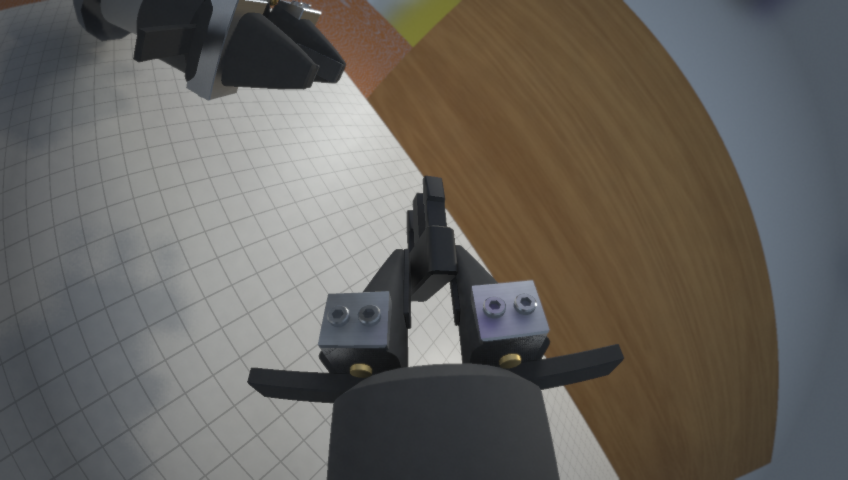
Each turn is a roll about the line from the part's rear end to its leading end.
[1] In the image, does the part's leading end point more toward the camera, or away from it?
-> away

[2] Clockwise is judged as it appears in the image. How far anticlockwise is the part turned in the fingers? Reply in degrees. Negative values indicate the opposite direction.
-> -19

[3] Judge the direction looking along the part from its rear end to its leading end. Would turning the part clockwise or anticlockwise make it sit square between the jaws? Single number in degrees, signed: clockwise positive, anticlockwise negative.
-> -19

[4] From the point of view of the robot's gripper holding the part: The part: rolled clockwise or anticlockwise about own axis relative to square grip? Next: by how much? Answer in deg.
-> clockwise, 19°
